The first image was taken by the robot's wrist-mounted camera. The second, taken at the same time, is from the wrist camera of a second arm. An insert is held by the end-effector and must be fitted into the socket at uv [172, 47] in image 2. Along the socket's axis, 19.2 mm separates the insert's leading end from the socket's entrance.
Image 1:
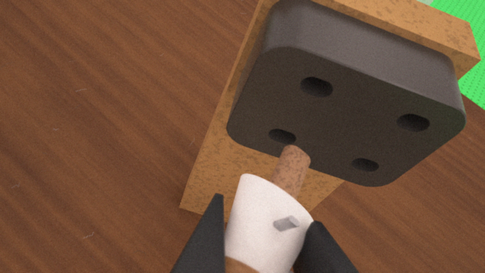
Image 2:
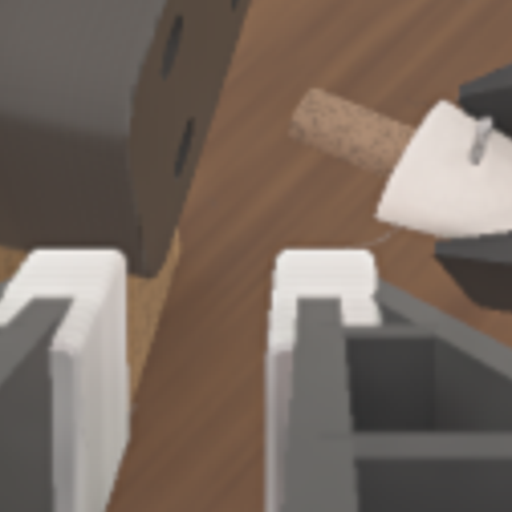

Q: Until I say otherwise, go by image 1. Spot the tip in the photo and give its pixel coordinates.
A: (297,154)
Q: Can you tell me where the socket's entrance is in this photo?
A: (316,87)
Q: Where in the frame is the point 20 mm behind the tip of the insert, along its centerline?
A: (275,208)
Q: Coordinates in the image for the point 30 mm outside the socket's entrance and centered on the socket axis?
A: (309,166)
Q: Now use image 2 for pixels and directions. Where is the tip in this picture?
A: (301,112)
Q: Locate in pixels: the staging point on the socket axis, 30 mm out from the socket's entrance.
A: (374,87)
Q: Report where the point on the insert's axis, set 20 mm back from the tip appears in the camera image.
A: (424,163)
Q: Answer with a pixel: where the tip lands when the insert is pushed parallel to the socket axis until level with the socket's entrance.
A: (177,87)
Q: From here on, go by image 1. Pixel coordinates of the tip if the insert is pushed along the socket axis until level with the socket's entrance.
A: (302,108)
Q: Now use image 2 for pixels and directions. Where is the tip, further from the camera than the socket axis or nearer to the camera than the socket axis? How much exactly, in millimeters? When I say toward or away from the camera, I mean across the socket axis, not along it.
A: 9.3 mm further
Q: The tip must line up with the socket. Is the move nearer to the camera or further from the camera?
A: nearer
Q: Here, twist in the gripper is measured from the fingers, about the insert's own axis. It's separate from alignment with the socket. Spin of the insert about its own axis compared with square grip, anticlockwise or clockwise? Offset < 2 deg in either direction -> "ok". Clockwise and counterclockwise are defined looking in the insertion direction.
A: clockwise
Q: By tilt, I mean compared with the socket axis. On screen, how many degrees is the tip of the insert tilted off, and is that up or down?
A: 11°, up
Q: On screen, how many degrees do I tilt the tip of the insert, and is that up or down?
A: 11°, down
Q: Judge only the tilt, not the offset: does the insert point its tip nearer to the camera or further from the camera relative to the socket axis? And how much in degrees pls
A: 7 deg further
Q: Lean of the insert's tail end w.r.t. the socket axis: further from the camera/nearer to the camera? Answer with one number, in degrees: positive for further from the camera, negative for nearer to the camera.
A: -7
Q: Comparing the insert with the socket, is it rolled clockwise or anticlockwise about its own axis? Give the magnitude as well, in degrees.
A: 16 deg clockwise
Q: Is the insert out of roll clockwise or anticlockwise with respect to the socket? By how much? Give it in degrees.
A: 16 deg clockwise
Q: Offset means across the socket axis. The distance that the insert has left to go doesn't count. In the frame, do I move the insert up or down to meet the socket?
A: up
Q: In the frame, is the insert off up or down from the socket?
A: down
